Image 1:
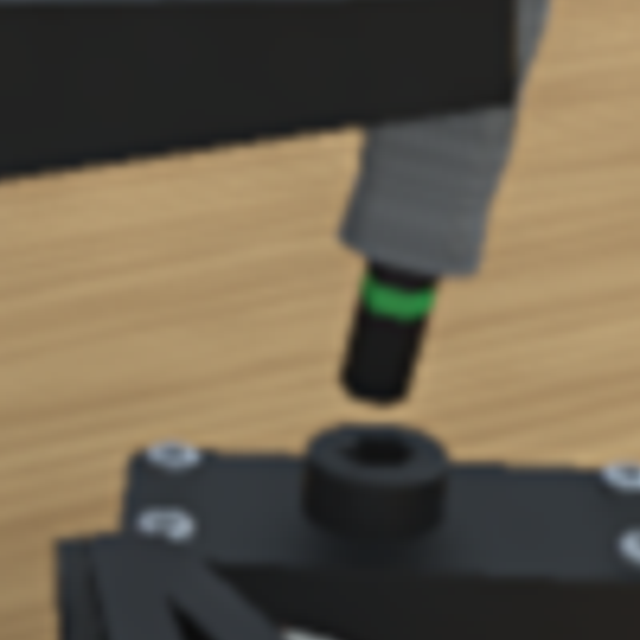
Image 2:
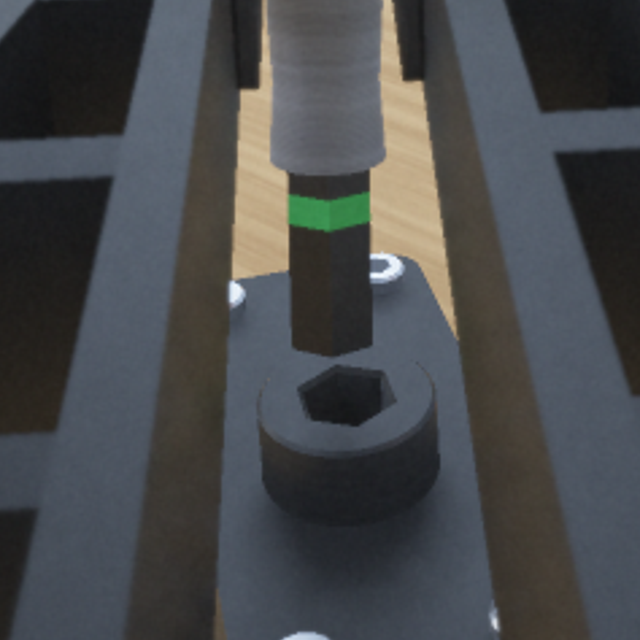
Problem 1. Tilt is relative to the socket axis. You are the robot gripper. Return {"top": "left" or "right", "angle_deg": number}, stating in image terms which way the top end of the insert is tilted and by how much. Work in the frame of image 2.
{"top": "right", "angle_deg": 3}

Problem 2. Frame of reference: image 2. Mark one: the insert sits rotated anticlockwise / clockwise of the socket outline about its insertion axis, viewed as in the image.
clockwise

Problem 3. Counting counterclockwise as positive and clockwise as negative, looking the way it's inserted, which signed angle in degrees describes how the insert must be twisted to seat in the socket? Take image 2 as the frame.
10°

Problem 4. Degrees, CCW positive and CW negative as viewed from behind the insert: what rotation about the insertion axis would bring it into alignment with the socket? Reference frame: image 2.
10°

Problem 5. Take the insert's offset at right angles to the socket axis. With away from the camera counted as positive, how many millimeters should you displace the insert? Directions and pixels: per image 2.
1.2 mm

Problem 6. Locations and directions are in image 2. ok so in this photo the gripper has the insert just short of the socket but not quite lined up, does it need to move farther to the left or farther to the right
farther to the right

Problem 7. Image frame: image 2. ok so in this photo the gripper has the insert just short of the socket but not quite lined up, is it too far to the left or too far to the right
too far to the left

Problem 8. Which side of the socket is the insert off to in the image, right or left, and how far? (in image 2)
Left, 1.0 mm

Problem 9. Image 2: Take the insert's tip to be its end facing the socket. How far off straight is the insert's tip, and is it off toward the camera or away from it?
9°, toward the camera

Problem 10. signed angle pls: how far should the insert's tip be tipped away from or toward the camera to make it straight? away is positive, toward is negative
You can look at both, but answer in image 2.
+9°
